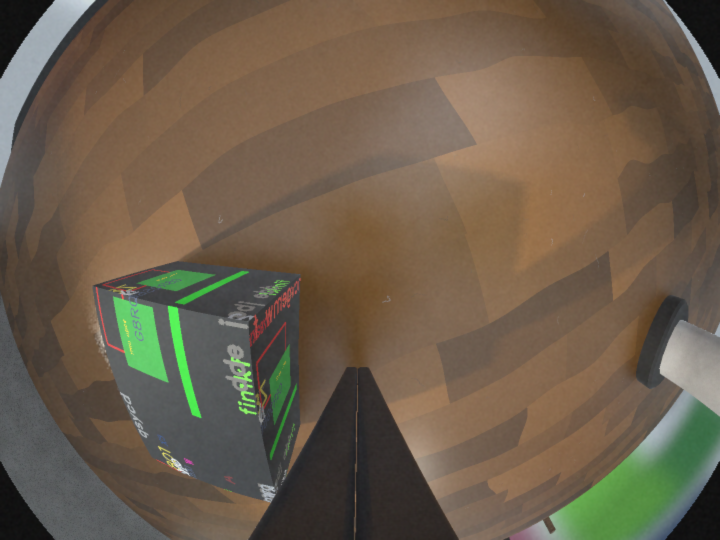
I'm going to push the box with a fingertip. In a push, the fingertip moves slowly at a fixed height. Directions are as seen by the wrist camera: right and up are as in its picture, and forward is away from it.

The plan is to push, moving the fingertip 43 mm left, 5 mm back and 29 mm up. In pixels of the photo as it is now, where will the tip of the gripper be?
[249, 311]

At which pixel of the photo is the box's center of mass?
[210, 379]

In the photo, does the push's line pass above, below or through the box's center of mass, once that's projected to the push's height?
Above it

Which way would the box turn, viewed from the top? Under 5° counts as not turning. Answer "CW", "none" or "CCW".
CCW

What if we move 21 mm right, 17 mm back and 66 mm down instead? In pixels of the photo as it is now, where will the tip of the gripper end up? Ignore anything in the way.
[402, 506]

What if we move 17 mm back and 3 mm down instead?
[357, 407]
